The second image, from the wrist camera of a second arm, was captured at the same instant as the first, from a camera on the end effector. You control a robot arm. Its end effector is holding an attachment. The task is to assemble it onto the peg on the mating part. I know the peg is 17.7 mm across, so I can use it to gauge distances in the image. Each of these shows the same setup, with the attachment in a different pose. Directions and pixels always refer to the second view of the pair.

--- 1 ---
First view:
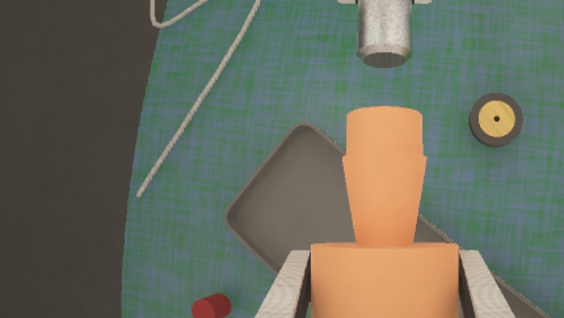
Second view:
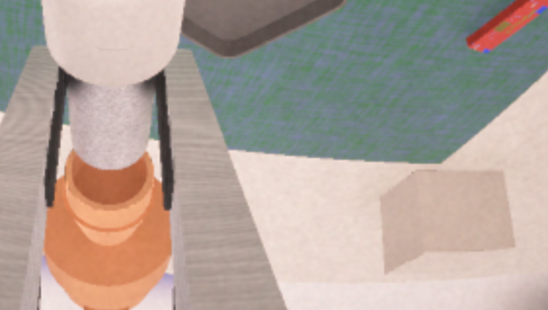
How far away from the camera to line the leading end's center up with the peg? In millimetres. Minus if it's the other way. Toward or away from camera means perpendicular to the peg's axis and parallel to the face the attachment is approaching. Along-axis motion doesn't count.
0.0
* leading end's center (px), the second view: (109, 170)

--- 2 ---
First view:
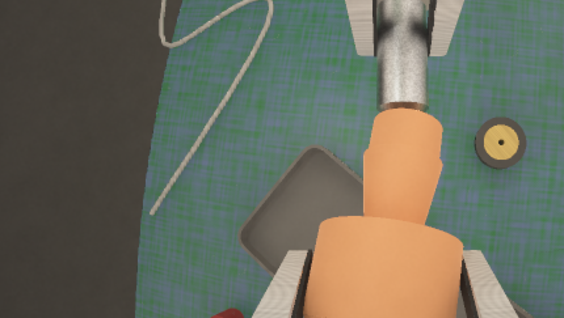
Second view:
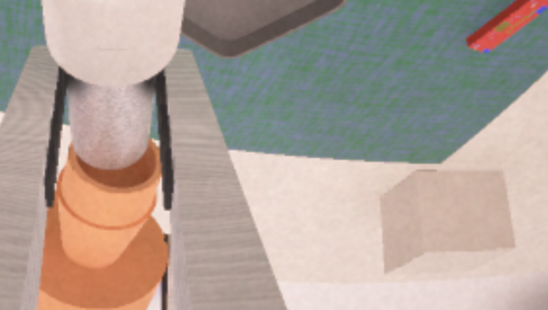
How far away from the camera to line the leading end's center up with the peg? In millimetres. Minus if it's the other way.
2.3
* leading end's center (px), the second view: (116, 156)

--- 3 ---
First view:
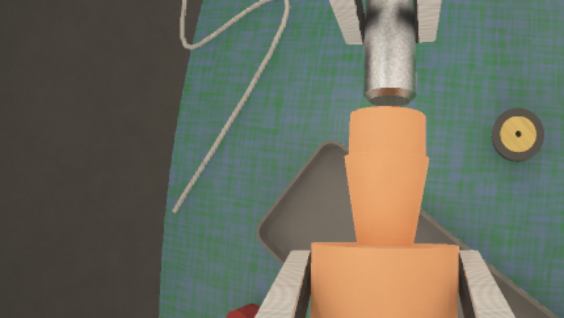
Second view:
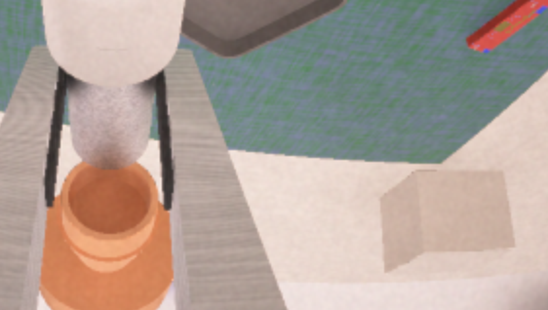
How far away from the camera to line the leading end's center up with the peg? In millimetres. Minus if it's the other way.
11.3
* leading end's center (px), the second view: (109, 196)
